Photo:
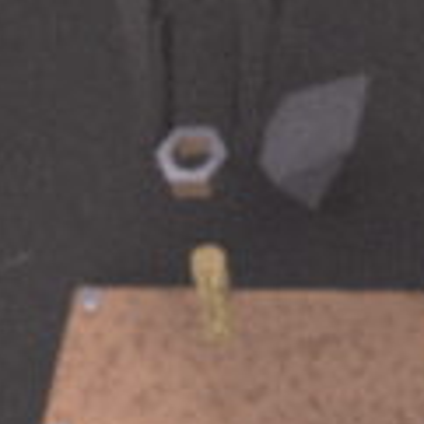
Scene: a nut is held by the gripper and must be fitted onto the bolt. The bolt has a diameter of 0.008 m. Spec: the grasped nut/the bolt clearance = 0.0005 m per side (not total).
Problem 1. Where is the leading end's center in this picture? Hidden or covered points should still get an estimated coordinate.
(196, 170)

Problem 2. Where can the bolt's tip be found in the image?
(207, 258)

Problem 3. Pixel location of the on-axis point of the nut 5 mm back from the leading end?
(192, 157)

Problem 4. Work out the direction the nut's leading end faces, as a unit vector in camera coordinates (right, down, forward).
[0.14, 0.35, 0.93]

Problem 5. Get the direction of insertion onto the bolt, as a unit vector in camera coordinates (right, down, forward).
[0.10, 0.60, 0.80]

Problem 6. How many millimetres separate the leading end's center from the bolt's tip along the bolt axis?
27.7 mm

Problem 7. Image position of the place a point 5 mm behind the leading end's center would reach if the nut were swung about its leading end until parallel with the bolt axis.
(193, 152)

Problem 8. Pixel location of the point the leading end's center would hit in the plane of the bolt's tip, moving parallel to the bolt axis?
(210, 255)

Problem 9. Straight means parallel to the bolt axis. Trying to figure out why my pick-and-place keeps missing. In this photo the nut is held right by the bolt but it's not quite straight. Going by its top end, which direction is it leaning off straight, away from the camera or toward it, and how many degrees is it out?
Toward the camera, 15°

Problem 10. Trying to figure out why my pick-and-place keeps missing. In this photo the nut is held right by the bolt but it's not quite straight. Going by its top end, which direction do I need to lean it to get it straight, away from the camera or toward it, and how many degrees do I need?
Away from the camera, 15°

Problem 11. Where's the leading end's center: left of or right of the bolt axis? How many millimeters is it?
Right, 0.7 mm

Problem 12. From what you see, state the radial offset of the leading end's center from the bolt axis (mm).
0.9 mm
